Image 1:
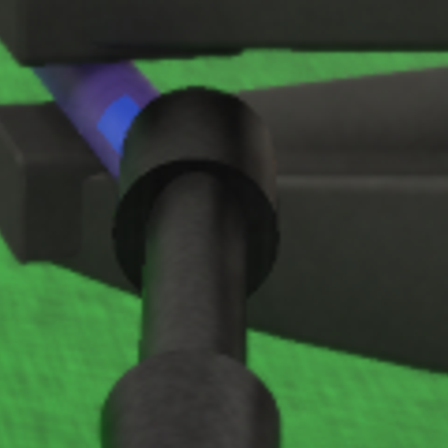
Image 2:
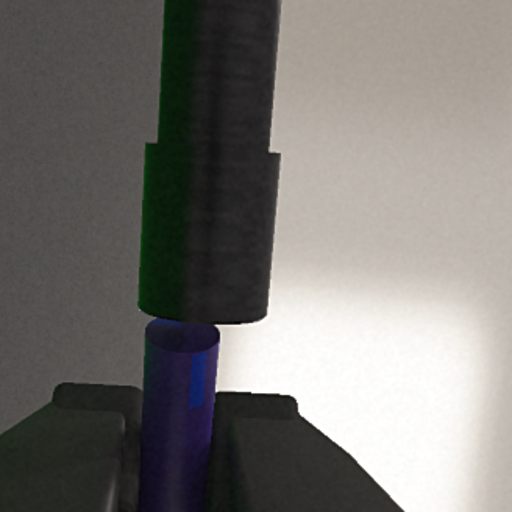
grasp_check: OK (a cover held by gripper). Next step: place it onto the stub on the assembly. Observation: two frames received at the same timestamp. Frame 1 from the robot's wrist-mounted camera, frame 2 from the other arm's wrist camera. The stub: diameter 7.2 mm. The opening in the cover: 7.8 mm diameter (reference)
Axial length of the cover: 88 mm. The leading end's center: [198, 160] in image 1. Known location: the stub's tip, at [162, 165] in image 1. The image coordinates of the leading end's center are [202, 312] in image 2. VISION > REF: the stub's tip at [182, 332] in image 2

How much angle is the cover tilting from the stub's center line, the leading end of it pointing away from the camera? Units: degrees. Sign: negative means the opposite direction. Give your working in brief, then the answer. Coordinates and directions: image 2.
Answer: If it were straight, the cover would be seen about 61° from end-on
It's seen about 80° from end-on
Its rear end leans 80 - 61 = 19° further from the camera, so its leading end points nearer to the camera
Answer: -19

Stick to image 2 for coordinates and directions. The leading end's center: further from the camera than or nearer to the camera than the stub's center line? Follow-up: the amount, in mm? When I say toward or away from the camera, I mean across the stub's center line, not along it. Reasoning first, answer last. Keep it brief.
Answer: Image 2: leading end at [202, 312], stub at [182, 332]
Image 1: leading end at [198, 160], stub at [162, 165]
Let g be the gap along the axis, d the offset away from image 2's camera, and s the offset to the right in image 2
s ≈ 1.7 mm
In image 2 it looks 2.0 mm out along the axis: 0.86 g + 0.51 d - 0.01 s = 2.0
In image 1 it looks 1.4 mm out along the axis: 0.48 g - 0.58 d - 0.66 s = 1.4
Solving: g = 3.3 mm, d = -1.6 mm
Answer: 1.6 mm nearer

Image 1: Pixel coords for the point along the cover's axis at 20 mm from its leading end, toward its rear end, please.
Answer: [195, 269]

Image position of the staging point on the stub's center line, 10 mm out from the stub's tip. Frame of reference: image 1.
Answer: [204, 216]

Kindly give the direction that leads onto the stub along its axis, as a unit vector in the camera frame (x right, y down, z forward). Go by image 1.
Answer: [-0.38, -0.57, 0.73]

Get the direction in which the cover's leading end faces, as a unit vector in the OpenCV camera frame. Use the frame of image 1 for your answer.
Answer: [-0.04, -0.58, 0.81]

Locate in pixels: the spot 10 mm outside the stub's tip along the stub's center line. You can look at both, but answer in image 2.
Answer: [189, 236]

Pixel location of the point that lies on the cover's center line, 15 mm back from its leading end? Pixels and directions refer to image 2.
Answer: [213, 143]

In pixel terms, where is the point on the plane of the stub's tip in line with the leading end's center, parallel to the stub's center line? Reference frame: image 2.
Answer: [200, 343]

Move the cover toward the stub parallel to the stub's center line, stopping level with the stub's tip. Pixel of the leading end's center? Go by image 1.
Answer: [184, 144]

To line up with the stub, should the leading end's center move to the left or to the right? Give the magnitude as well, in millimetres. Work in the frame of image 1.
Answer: 1.9 mm left

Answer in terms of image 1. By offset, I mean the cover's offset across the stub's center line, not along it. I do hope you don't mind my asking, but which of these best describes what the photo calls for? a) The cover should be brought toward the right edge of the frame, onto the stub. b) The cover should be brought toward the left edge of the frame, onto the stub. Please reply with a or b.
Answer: b
